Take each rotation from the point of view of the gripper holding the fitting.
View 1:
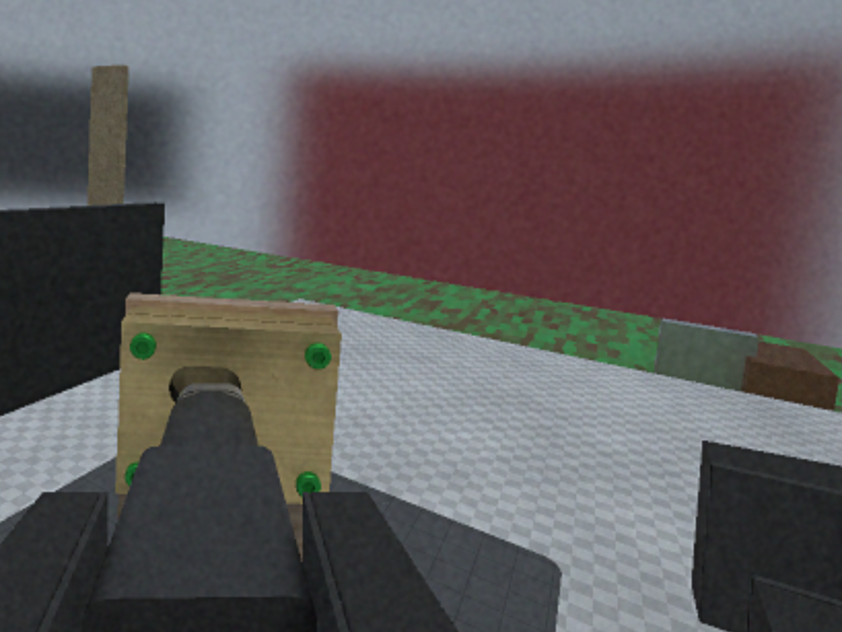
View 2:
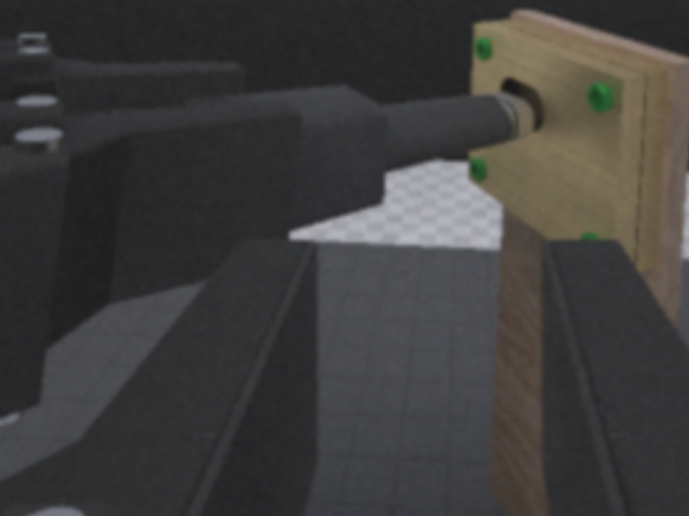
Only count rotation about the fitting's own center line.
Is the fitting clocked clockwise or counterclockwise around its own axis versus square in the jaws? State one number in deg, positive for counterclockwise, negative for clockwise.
0.0
